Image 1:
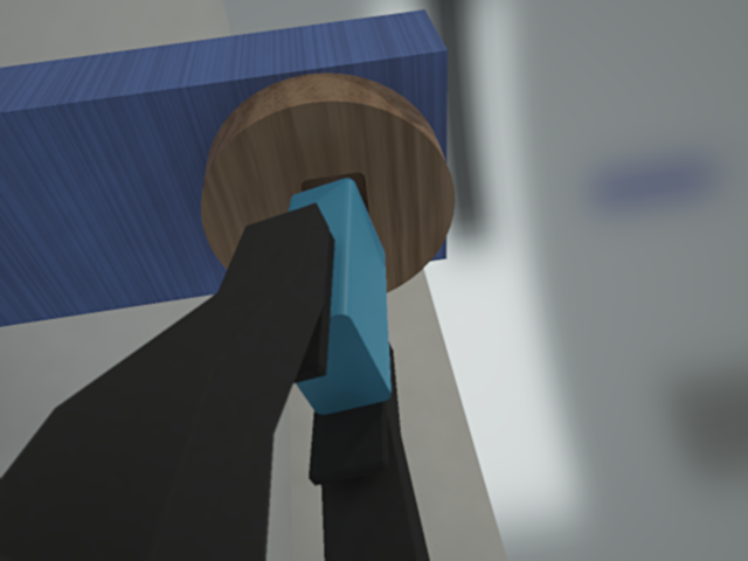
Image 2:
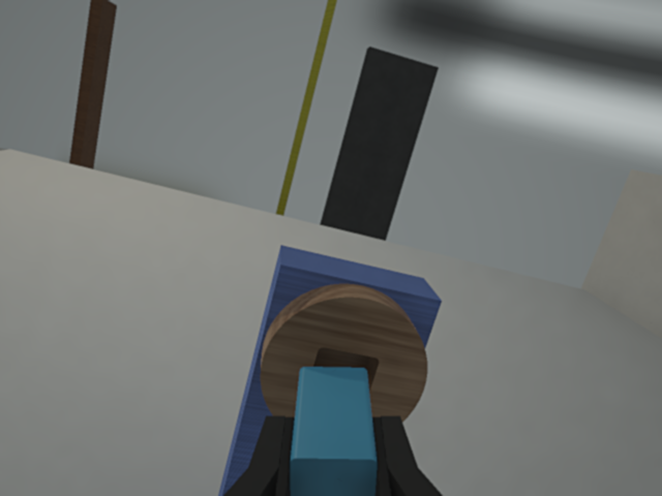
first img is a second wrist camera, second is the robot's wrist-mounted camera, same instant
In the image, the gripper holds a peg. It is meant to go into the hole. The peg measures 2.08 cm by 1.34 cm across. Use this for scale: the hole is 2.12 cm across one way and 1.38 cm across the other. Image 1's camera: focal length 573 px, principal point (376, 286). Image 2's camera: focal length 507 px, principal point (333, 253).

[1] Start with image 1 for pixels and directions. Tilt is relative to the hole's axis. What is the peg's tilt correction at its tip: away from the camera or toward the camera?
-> The tip needs 4° toward the camera.

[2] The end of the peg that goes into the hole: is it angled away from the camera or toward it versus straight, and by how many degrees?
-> Away from the camera, 4°

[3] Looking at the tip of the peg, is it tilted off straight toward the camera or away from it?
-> Away

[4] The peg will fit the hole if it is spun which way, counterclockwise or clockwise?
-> clockwise

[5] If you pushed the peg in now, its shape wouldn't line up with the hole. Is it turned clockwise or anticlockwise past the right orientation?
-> It's turned anticlockwise past it.

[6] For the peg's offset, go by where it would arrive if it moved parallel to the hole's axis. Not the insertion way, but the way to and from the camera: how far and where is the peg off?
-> 5.0 mm too close to the camera

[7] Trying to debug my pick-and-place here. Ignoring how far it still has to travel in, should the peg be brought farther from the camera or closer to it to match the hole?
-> Farther

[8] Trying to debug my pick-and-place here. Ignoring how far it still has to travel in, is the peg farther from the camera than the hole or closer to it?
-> Closer

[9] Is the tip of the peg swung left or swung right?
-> It's swung right.

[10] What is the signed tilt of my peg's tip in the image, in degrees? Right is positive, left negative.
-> 6°

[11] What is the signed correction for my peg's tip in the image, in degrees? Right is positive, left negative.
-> -6°
